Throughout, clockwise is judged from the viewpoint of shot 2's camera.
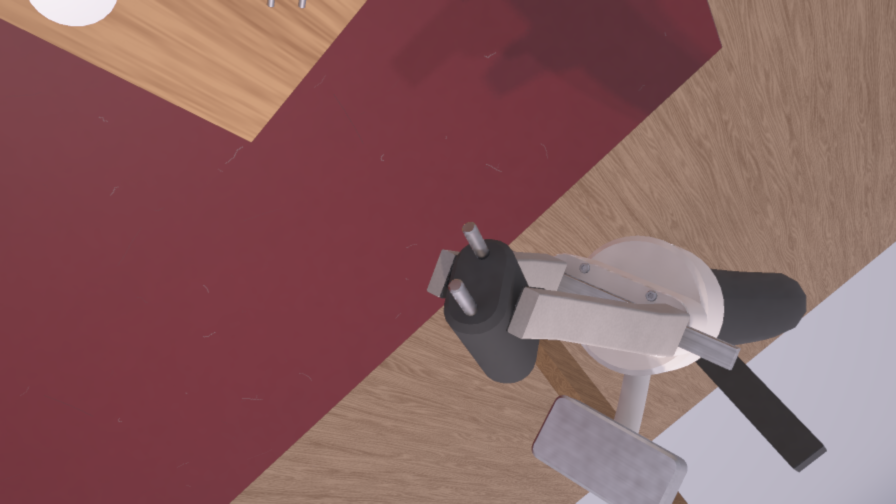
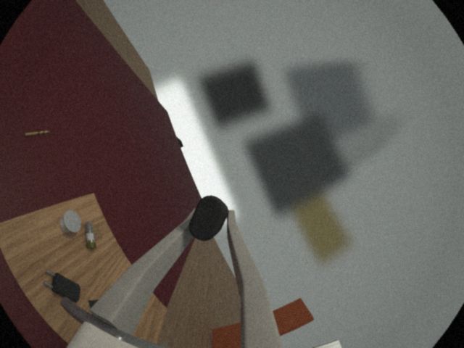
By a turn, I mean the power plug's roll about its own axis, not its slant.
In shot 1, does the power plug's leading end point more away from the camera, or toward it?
toward
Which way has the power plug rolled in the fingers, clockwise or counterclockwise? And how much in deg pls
22° clockwise
